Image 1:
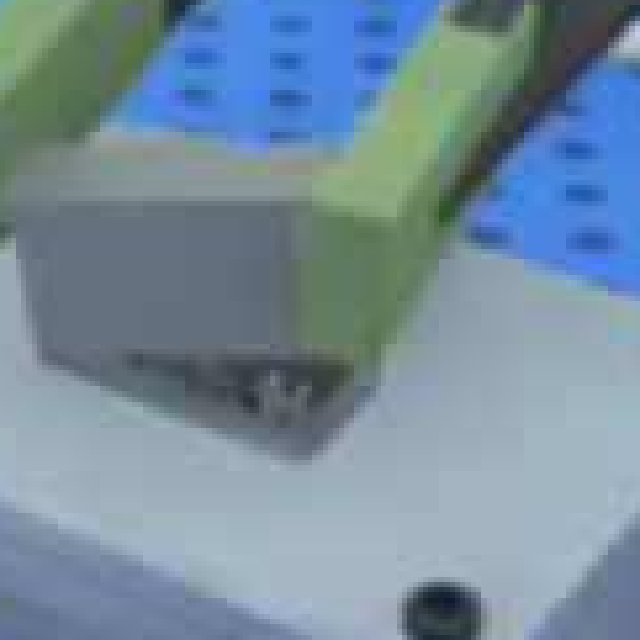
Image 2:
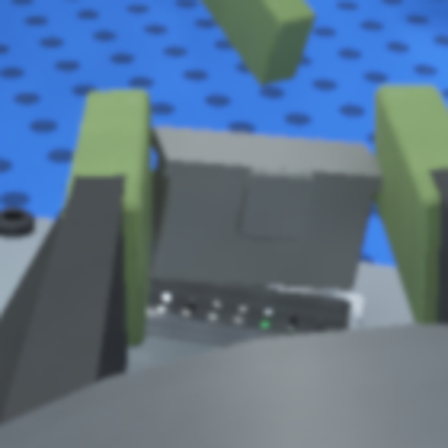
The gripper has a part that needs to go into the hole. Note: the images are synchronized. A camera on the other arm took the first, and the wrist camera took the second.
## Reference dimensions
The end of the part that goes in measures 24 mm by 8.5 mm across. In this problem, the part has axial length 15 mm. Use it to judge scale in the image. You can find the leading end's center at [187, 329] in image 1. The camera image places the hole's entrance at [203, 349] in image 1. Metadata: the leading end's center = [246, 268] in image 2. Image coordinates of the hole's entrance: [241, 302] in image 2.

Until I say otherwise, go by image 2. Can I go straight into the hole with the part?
Not yet. Tilt the part's rear end 6 degrees to the left, pivoting on its leading end. Roll it 22 degrees clockwise, as seen from its rear end. Shift the part 2.0 mm toward the viewer. Then guide it straight in.
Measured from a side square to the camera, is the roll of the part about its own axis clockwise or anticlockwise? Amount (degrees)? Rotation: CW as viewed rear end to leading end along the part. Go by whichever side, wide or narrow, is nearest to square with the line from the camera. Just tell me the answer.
19 degrees anticlockwise
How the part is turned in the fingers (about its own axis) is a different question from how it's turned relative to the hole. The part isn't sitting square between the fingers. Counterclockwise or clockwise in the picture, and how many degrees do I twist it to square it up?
Clockwise, 11°
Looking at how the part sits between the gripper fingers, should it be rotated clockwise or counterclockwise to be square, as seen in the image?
Clockwise
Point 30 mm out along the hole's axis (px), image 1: [187, 30]
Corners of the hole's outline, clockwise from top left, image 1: [51, 331], [116, 277], [360, 368], [297, 428]
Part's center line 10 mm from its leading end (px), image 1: [170, 224]
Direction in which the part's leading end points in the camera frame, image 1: [0.18, 0.78, 0.59]
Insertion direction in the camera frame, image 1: [0.10, 0.75, 0.66]
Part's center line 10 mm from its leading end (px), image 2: [262, 189]
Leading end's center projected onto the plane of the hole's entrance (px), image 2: [244, 294]
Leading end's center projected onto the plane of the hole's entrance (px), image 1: [188, 362]
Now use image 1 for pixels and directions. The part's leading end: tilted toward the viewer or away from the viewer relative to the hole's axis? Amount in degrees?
4 degrees toward
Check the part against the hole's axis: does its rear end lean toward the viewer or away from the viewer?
Away
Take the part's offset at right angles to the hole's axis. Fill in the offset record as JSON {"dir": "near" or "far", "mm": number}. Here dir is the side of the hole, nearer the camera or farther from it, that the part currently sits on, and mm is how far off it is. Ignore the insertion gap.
{"dir": "near", "mm": 1.6}
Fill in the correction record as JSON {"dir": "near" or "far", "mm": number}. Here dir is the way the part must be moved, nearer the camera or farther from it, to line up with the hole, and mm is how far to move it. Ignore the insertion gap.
{"dir": "far", "mm": 1.6}
